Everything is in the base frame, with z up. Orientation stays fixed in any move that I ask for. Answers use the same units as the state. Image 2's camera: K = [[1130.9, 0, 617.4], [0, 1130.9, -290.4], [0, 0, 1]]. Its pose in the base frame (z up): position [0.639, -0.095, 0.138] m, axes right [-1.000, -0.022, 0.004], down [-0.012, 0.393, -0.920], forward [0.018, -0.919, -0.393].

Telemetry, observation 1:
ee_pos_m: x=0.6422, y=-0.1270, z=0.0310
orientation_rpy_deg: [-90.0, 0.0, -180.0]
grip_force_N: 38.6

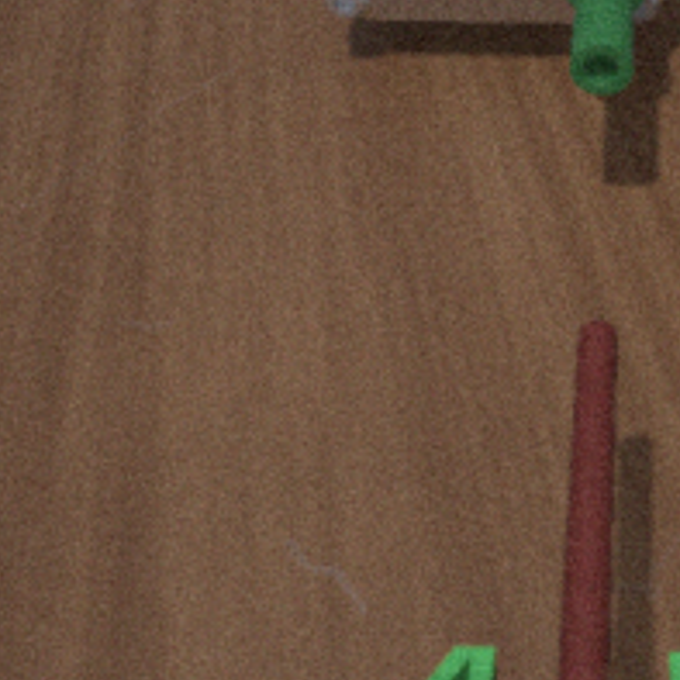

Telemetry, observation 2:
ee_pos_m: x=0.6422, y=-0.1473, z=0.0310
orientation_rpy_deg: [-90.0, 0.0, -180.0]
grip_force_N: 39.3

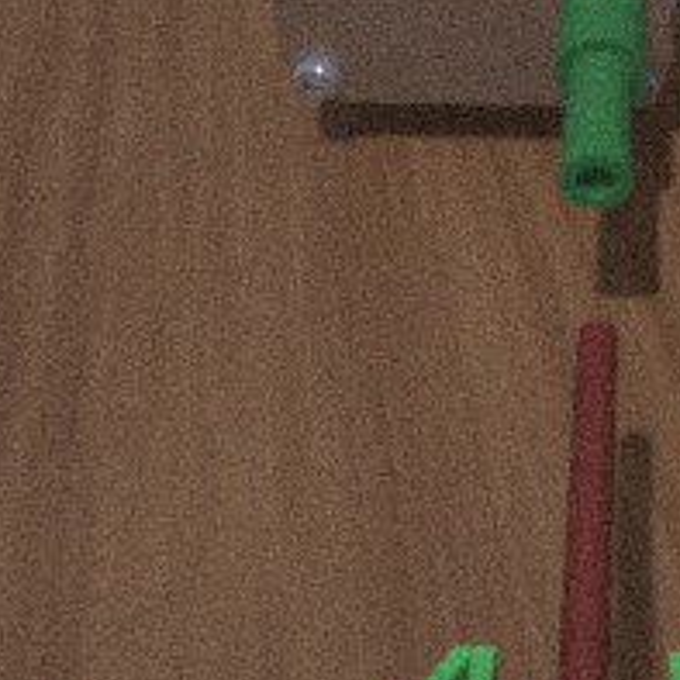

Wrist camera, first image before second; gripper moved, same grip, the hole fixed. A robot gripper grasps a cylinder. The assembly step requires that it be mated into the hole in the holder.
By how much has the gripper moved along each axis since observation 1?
x=0.0000, y=-0.0203, z=0.0000

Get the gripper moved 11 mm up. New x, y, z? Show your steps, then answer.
Now at x=0.6422, y=-0.1473, z=0.0310
Move by x=0.0000, y=0.0000, z=0.0110
x: 0.6422 + 0.0000 = 0.6422
y: -0.1473 + 0.0000 = -0.1473
z: 0.0310 + 0.0110 = 0.0420
Final answer: x=0.6422, y=-0.1473, z=0.0420
